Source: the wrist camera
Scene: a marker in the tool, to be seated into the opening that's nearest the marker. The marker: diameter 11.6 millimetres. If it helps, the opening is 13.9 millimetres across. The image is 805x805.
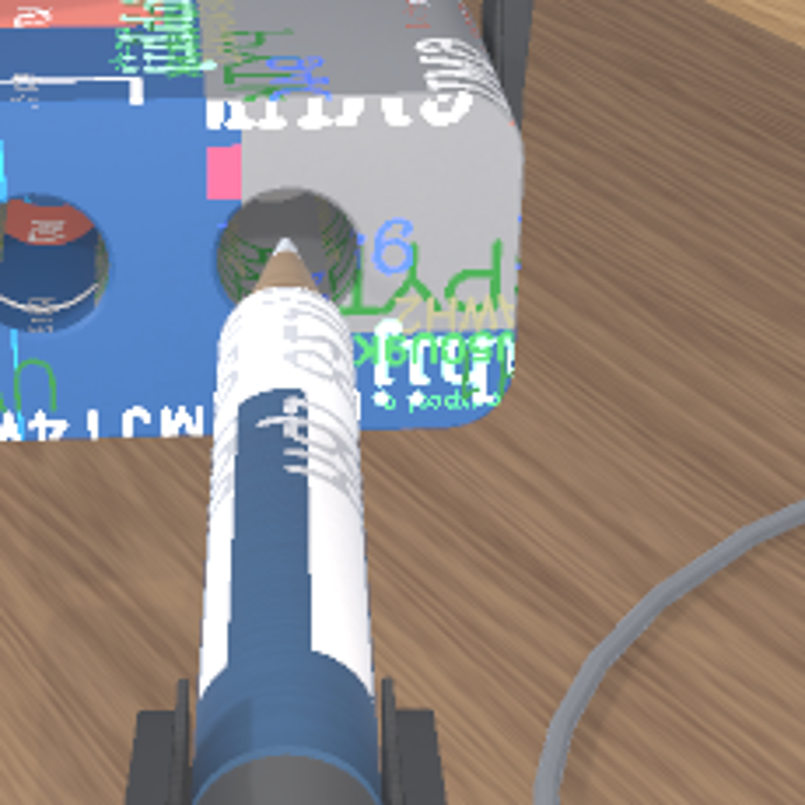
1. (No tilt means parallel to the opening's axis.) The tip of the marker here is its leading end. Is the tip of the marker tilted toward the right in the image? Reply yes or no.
yes
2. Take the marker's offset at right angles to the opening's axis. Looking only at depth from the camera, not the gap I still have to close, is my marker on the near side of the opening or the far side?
It's on the near side.
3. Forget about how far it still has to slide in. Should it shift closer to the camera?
No
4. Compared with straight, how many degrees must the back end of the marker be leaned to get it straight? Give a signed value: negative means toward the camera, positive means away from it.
+2°
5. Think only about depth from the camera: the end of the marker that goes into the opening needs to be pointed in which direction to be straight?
Toward the camera
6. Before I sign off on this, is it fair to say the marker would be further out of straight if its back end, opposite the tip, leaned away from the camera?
No
